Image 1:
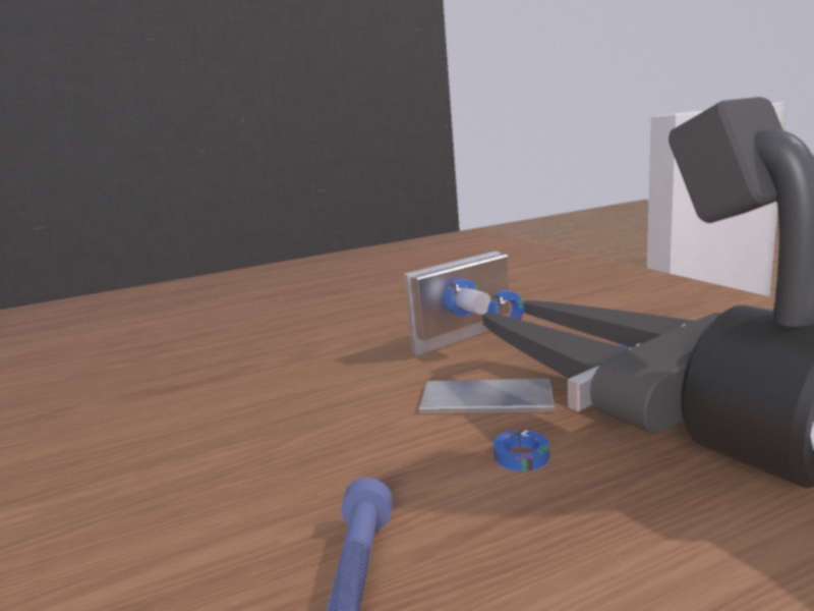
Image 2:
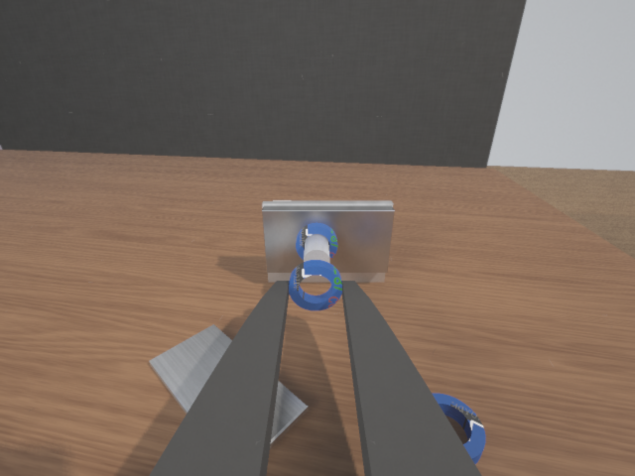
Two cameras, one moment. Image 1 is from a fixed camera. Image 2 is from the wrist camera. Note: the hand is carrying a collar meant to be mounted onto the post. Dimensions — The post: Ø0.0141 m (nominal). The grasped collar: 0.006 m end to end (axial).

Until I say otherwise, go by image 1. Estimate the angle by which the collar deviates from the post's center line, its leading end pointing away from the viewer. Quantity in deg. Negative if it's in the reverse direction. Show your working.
Leading end at (502, 310)
10 mm back along its center line: (513, 313)
If it were straight, that would be at (513, 313)
The difference has a component of 0.0 px toward the viewer
At about 1.19 px/mm, that's 0.0 / 1.19 = 0.0 mm
Its back end leans asin(0.0 / 10) = 0° that way
Answer: 0
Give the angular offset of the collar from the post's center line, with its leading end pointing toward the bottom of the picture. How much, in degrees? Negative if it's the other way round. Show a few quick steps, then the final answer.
Leading end at (502, 310)
10 mm back along its center line: (513, 313)
If it were straight, that would be at (513, 313)
The difference has a component of 0.0 px toward the bottom of the picture
At about 1.67 px/mm, that's 0.0 / 1.67 = 0.0 mm
Its back end leans asin(0.0 / 10) = 0° that way
Answer: 0
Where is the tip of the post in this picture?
(482, 303)
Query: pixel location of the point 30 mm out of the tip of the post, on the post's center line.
(515, 313)
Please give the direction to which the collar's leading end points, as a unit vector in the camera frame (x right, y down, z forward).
[-0.54, -0.19, 0.82]
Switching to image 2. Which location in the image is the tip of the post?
(316, 261)
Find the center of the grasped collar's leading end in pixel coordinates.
(315, 281)
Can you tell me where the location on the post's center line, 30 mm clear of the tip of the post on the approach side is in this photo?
(317, 295)
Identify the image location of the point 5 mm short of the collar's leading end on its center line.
(315, 287)
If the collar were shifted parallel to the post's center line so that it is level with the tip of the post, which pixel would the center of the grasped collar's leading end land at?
(315, 261)
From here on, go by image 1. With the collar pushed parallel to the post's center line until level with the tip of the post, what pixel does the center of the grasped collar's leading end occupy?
(481, 304)
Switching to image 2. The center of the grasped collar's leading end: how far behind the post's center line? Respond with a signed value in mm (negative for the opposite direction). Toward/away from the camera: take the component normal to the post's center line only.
0.2
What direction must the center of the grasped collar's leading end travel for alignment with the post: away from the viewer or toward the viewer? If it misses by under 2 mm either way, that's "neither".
neither
